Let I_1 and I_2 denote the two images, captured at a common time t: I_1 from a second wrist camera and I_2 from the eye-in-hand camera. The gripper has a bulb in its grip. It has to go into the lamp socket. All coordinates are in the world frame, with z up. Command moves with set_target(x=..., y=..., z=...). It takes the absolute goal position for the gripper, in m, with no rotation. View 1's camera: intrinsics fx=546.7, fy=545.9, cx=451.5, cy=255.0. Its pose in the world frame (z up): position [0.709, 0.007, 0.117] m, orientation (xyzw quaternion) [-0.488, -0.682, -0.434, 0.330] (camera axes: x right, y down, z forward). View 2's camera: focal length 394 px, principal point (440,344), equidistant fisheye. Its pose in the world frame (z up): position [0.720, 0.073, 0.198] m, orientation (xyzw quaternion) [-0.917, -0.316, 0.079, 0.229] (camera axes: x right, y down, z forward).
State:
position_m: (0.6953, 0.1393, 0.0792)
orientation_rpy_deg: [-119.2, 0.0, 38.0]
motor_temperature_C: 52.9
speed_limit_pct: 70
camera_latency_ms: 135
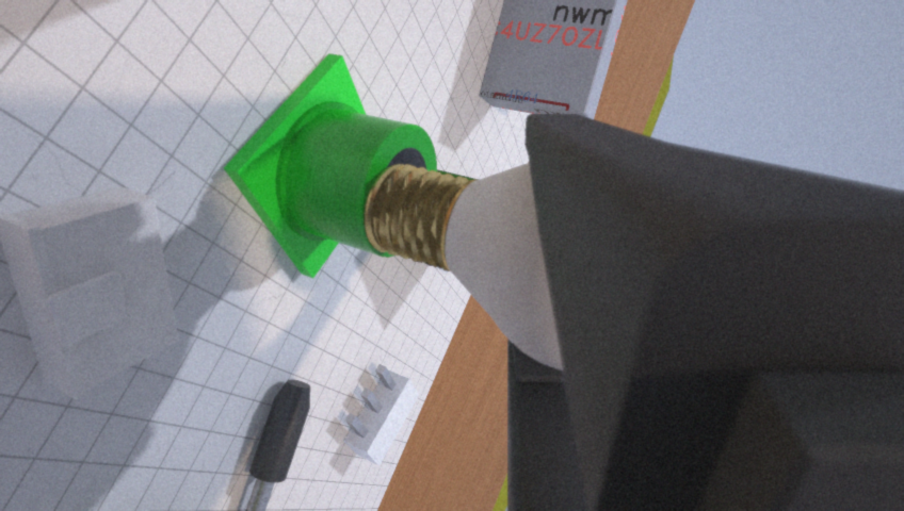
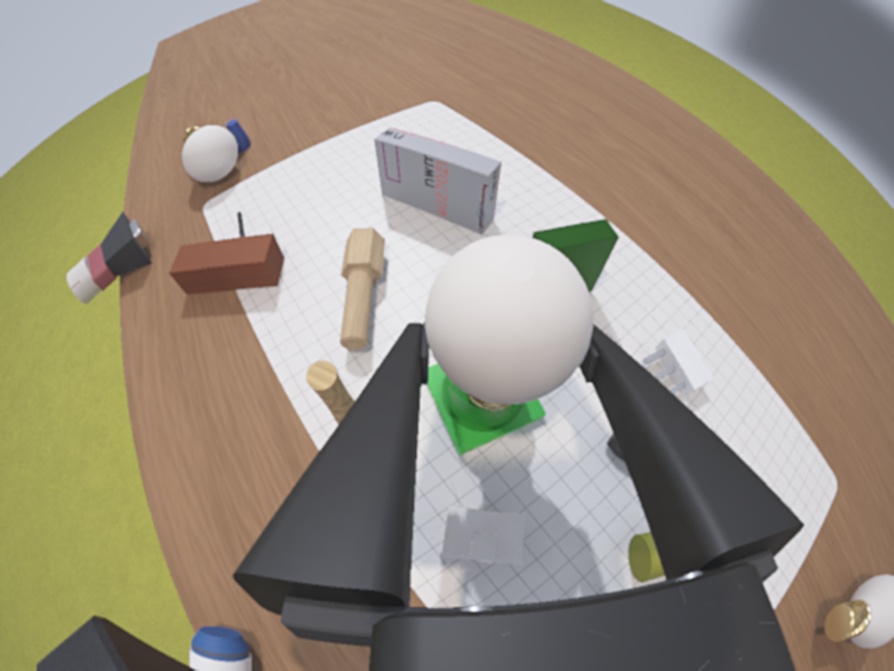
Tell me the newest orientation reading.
[-119.2, 0.0, 38.0]
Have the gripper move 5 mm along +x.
set_target(x=0.7003, y=0.1393, z=0.0792)
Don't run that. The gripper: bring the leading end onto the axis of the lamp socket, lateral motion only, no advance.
set_target(x=0.6897, y=0.1446, z=0.0792)
